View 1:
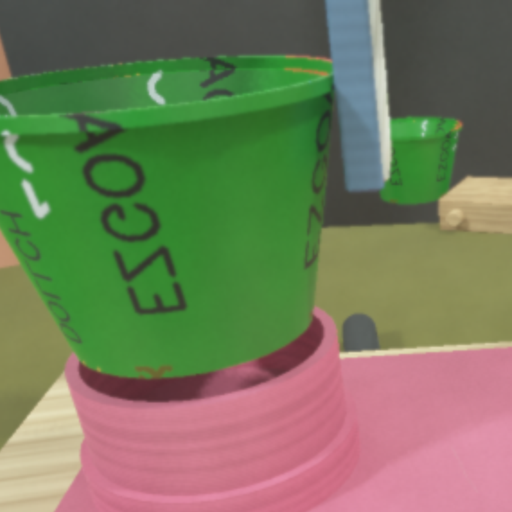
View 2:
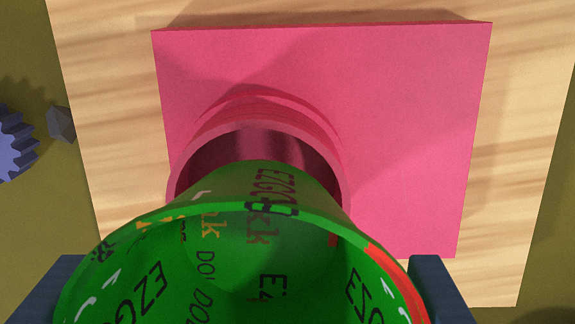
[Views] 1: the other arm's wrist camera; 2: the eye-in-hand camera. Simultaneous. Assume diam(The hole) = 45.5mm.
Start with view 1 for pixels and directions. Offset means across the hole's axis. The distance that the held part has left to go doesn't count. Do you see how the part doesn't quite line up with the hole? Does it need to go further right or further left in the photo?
It needs to go further right.
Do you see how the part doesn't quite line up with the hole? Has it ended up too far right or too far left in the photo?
It's ended up too far left.
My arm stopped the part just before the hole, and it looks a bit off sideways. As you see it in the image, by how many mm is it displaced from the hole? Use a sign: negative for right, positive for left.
+0.6 mm
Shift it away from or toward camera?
Away
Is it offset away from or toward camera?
Toward
